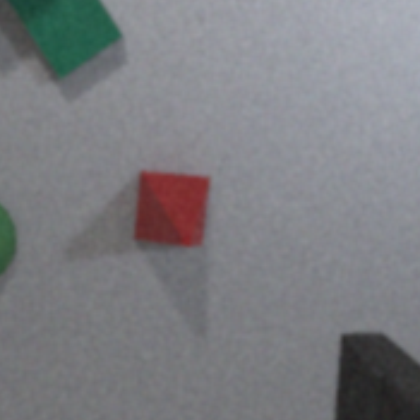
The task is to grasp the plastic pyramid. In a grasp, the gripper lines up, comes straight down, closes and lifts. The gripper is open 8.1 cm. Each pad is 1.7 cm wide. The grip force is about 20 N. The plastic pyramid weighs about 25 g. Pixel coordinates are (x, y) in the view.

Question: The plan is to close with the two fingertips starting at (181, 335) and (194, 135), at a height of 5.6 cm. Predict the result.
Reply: It's held firmly, and lifts cleanly.
